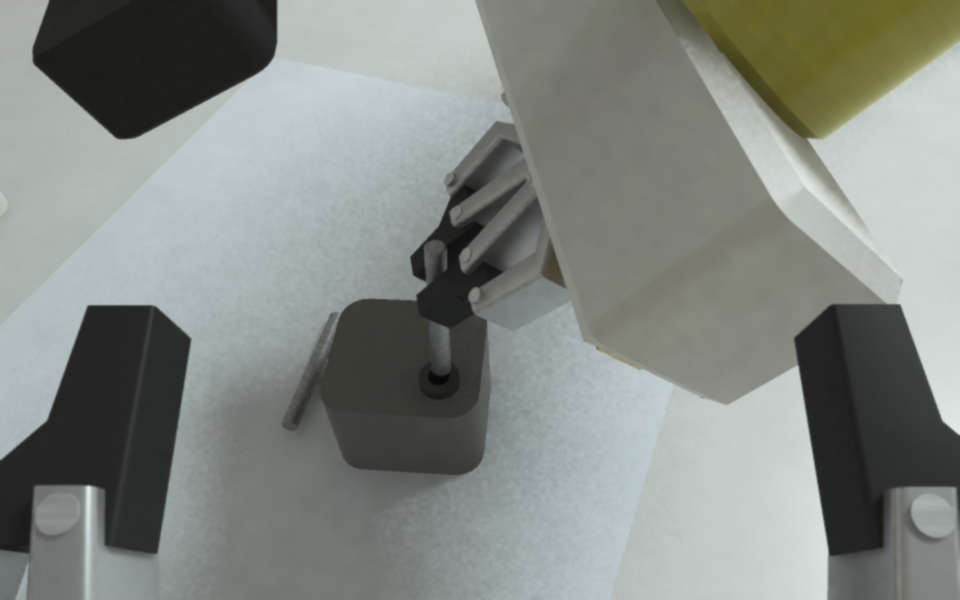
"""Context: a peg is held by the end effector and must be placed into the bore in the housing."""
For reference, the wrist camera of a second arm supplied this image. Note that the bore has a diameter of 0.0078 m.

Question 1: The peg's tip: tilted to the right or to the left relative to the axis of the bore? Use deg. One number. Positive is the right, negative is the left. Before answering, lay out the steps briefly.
Tip at [441, 369]
50 mm back along its center line: [436, 267]
If it were straight, that would be at [427, 274]
The difference has a component of 9.8 px to the right
At about 3.26 px/mm, that's 9.8 / 3.26 = 3.0 mm
Its upper end leans asin(3.0 / 50) = 3° that way, so its tip points to the left
Answer: -3
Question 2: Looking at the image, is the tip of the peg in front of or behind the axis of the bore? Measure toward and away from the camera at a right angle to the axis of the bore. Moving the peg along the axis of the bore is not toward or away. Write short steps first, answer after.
Tip at [441, 369], bore at [438, 376]
Gap along the axis ≈ 0.4 mm
Pushed straight in, it lands at [441, 369]
Its miss has a component of 6.1 px away from the viewer
Scale that way ≈ 2.31 px/mm
Offset = 6.1 / 2.31 = 2.6 mm
Answer: Behind
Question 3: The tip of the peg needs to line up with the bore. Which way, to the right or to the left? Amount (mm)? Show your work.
Tip at [441, 369], bore at [438, 376]
Gap along the axis ≈ 0.4 mm
Pushed straight in, it lands at [441, 369]
Its miss has a component of 3.6 px to the right
Scale that way ≈ 2.83 px/mm
Offset = 3.6 / 2.83 = 1.3 mm
Answer: 1.3 mm left
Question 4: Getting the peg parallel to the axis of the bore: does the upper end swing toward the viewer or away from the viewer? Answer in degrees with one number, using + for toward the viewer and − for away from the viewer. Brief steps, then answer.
Tip at [441, 369]
50 mm back along its center line: [436, 267]
If it were straight, that would be at [427, 274]
The difference has a component of 5.9 px away from the viewer
At about 2.38 px/mm, that's 5.9 / 2.38 = 2.5 mm
Its upper end leans asin(2.5 / 50) = 3° that way, so its tip points toward the viewer
Answer: 3
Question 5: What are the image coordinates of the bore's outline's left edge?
[427, 378]
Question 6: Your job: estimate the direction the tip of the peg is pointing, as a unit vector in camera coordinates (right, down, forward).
[-0.01, 0.69, 0.72]
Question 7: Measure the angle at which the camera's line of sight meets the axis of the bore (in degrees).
35
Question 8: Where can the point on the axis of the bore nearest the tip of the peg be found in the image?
[438, 375]
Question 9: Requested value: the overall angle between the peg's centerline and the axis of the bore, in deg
4
